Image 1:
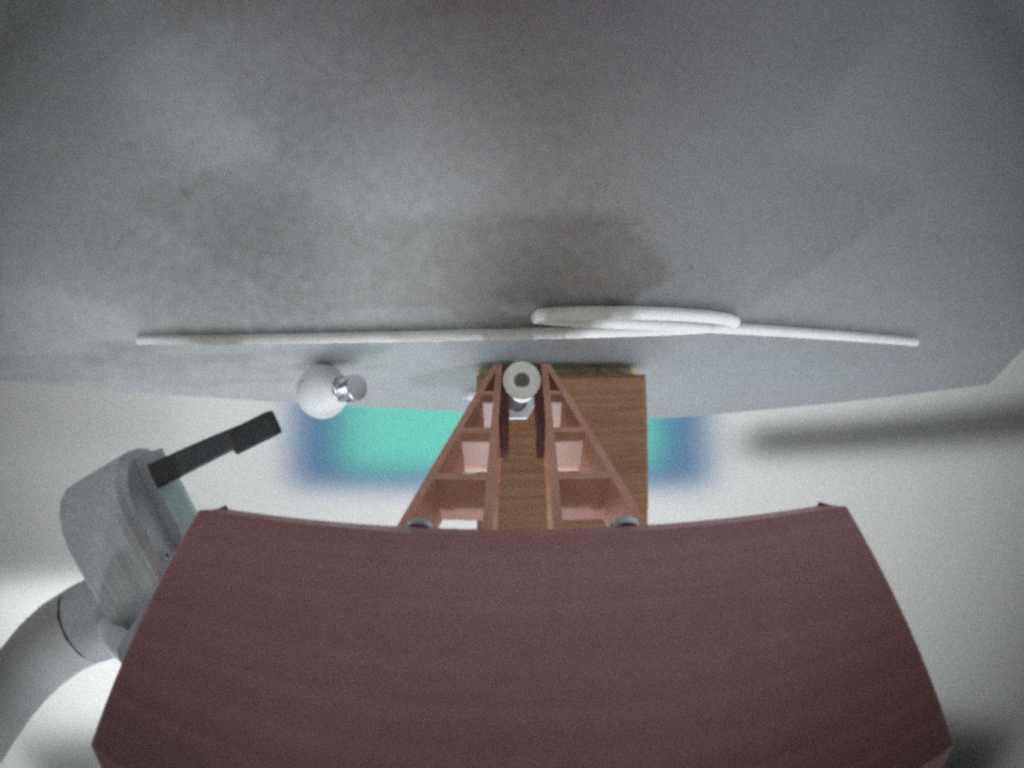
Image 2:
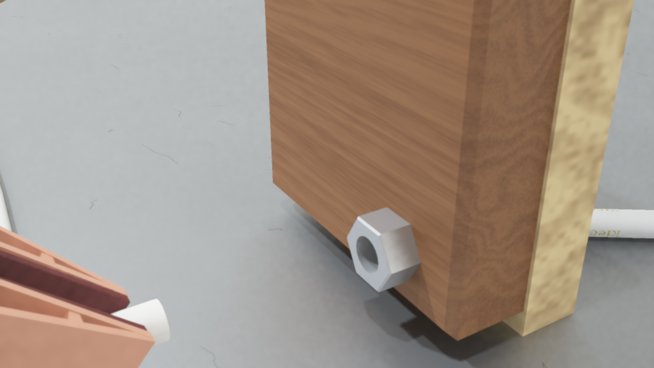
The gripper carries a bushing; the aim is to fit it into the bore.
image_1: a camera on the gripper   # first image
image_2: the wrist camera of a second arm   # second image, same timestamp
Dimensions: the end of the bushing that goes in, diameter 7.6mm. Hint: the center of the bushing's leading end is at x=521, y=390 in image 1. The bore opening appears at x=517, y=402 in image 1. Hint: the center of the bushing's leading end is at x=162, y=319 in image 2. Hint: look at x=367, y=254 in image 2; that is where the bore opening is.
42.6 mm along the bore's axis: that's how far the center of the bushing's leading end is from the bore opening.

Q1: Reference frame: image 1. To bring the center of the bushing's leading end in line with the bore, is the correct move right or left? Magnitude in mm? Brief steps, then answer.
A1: Tip at x=521, y=390, bore at x=517, y=402
Gap along the axis ≈ 42.6 mm
Pushed straight in, it lands at x=522, y=402
Its miss has a component of 4.6 px right
Scale that way ≈ 2.35 px/mm
Offset = 4.6 / 2.35 = 2.0 mm
=> left, 2.0 mm
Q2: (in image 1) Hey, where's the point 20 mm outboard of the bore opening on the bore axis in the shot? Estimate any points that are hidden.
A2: x=516, y=397
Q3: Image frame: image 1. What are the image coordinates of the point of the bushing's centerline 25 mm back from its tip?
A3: x=521, y=380
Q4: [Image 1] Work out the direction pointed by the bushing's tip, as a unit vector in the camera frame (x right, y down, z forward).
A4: [0.02, 0.13, 0.99]
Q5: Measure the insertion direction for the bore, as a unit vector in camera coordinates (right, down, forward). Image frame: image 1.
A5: [0.02, 0.13, 0.99]
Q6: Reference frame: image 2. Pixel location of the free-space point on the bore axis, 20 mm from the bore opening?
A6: x=279, y=285
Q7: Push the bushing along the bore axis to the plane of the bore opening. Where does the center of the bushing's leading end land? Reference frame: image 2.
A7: x=361, y=250
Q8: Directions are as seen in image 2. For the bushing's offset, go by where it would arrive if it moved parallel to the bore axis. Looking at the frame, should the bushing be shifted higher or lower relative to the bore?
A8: Lower
